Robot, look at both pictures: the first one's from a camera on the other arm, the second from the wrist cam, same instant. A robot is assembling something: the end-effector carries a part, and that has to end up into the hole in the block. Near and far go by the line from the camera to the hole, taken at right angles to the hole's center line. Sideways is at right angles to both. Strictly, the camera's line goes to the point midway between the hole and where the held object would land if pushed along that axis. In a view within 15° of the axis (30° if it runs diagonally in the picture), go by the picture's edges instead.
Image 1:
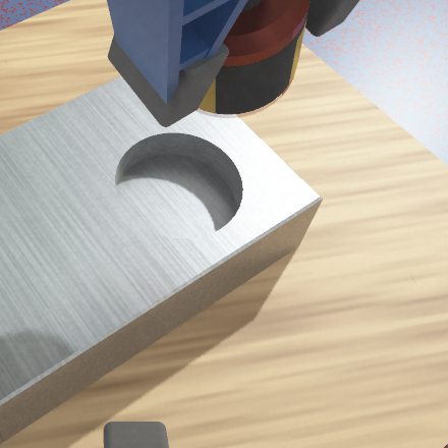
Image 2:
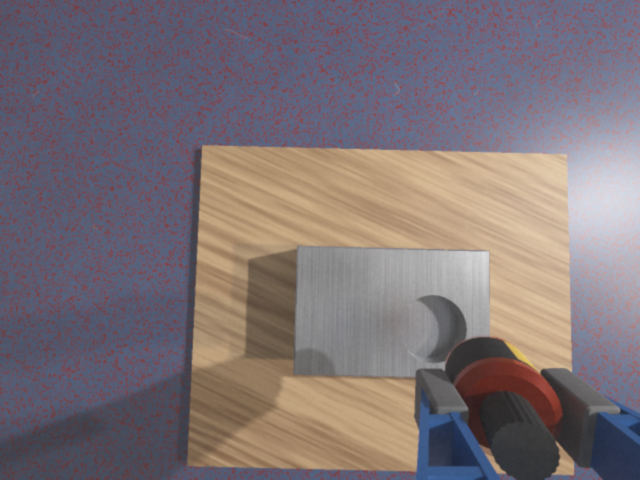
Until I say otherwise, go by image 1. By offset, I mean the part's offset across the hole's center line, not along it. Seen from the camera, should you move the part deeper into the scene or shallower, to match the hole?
Deeper

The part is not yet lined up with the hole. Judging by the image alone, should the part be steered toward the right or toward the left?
Toward the left

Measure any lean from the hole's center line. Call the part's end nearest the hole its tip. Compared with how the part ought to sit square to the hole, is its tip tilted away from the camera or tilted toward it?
Away from the camera

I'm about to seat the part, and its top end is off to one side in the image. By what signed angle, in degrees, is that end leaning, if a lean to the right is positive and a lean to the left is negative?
-6°

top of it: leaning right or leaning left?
left
